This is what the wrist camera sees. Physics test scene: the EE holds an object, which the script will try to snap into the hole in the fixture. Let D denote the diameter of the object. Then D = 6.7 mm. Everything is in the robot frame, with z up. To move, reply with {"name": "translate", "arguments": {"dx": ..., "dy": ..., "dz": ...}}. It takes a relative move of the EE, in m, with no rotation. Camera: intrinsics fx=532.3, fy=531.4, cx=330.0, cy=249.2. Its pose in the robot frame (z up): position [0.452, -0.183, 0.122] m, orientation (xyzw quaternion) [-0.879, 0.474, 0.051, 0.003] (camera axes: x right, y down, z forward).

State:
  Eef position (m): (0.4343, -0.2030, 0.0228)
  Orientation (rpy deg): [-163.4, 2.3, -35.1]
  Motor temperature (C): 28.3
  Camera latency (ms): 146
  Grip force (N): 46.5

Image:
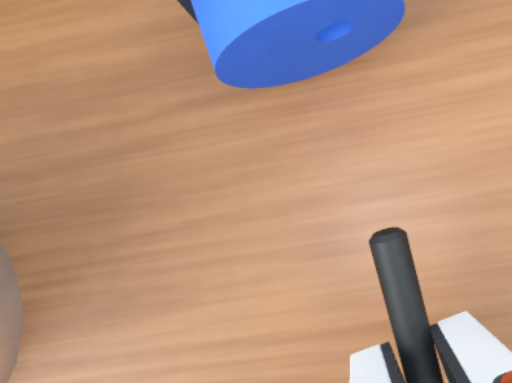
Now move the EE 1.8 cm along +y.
{"name": "translate", "arguments": {"dx": 0.0000, "dy": 0.0180, "dz": 0.0000}}
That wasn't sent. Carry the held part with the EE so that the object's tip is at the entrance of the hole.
{"name": "translate", "arguments": {"dx": 0.0245, "dy": 0.0269, "dz": -0.0027}}
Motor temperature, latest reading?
28.3 C
